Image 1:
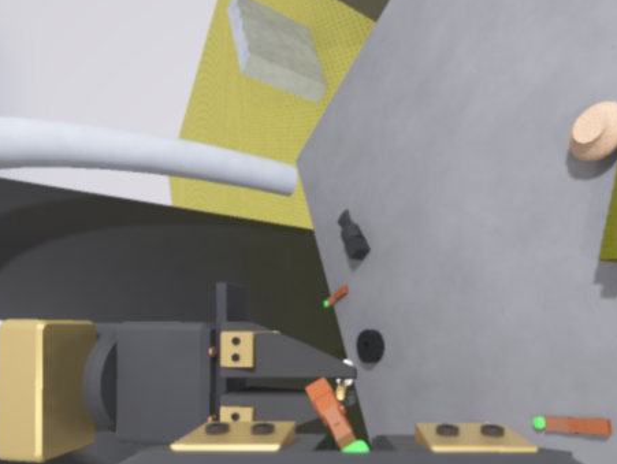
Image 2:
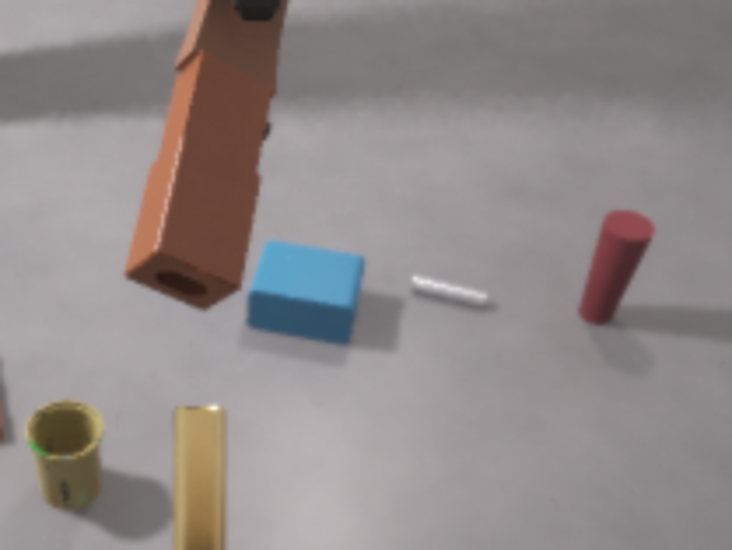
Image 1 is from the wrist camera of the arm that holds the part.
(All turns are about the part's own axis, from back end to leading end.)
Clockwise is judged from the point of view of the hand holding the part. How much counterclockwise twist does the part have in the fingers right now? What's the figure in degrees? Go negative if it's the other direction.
27.5

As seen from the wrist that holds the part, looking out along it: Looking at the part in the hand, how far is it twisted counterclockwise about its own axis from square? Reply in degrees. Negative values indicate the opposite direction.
27.5

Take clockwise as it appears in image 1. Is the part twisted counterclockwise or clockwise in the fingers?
counterclockwise

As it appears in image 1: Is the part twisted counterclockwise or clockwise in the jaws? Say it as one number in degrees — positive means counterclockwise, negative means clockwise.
27.5
